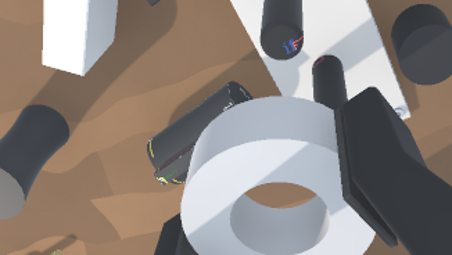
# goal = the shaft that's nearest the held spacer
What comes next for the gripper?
It's lined up and straight, so slide it straight on.
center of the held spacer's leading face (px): (281, 174)
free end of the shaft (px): (281, 42)
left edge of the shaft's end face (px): (264, 41)
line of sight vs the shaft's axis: 25°
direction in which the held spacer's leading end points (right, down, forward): [0.00, -0.64, 0.77]
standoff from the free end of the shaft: 73 mm
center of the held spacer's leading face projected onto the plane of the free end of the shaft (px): (284, 40)
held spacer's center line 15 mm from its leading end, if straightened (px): (279, 217)
